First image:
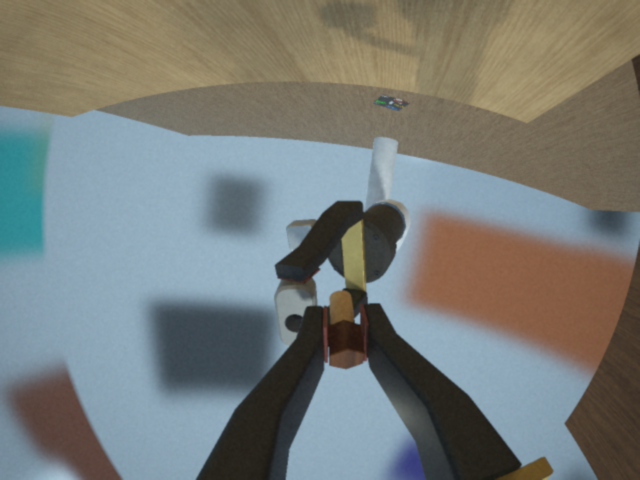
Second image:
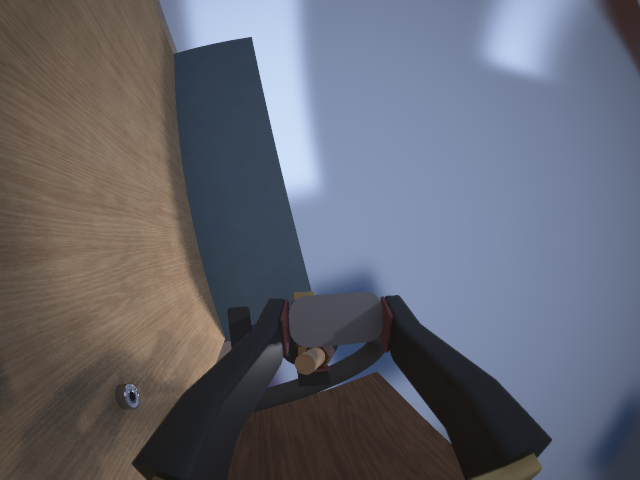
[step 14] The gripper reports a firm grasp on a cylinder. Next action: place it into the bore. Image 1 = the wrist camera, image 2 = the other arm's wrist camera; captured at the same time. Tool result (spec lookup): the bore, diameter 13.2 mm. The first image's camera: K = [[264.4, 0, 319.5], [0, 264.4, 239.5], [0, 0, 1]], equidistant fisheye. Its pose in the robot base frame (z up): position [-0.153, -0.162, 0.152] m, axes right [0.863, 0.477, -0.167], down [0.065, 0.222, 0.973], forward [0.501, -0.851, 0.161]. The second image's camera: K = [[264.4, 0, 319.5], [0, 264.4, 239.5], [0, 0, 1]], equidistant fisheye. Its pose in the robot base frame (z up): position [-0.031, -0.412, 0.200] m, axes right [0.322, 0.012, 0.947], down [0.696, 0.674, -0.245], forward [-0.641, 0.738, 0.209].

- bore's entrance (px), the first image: x=295, y=323
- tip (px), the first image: x=340, y=298
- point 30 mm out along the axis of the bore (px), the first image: x=289, y=354
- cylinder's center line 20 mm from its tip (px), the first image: x=343, y=327
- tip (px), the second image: x=304, y=364
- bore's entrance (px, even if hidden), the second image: x=336, y=315
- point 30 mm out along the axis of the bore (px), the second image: x=330, y=312
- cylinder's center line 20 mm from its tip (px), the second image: x=314, y=357
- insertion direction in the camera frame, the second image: [0.08, -0.22, -0.97]
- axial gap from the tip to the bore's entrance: 5 mm
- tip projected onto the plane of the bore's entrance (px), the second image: x=305, y=366
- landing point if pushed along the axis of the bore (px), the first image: x=339, y=294
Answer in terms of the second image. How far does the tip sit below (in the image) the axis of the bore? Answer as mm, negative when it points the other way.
+28
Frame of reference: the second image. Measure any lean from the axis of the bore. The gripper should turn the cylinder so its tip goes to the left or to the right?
So the tip goes to the right.
